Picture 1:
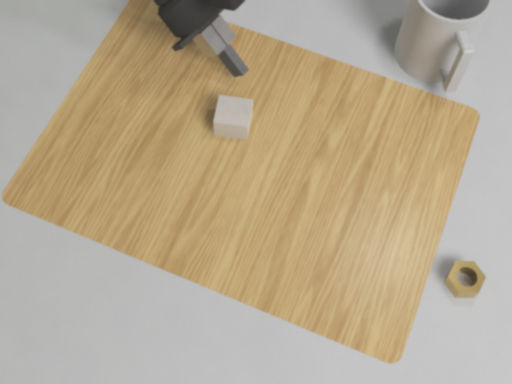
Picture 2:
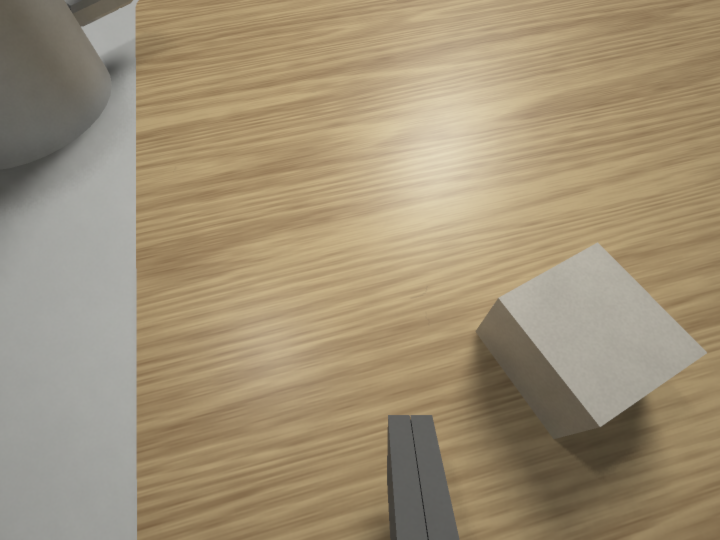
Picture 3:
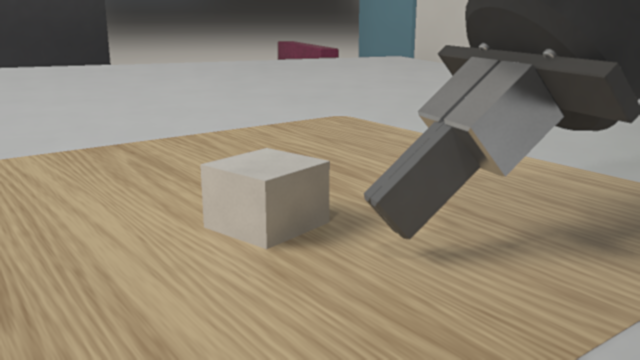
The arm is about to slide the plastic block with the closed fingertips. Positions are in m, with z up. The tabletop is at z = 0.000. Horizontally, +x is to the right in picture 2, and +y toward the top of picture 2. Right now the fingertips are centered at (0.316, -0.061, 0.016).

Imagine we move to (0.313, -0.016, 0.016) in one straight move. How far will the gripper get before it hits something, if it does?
All the way

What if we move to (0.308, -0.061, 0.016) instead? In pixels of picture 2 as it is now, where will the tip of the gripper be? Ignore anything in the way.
(379, 444)

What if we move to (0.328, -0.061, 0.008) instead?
(451, 446)

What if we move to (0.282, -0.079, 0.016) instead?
(266, 530)

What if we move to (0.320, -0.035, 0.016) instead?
(417, 345)
